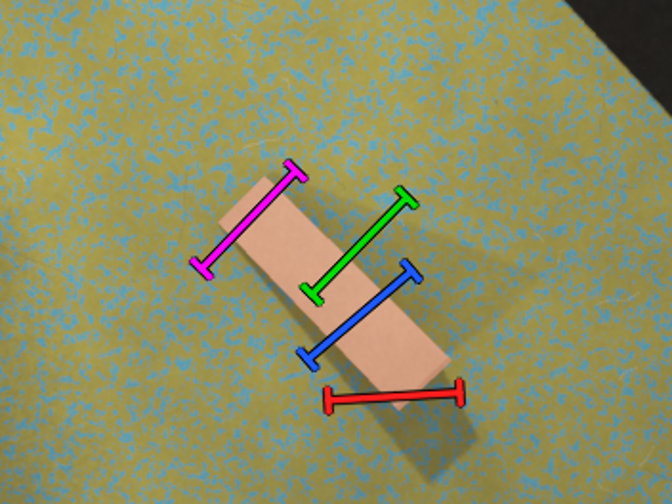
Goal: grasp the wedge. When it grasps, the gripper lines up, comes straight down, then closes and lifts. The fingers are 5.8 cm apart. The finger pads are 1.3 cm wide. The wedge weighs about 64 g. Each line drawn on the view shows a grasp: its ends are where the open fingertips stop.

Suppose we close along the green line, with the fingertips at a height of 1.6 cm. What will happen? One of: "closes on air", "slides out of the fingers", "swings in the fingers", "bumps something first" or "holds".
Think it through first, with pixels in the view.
Open fingertips: (311, 294) and (406, 197)
Way in: a finger hits the wedge at (315, 307).
Answer: bumps something first
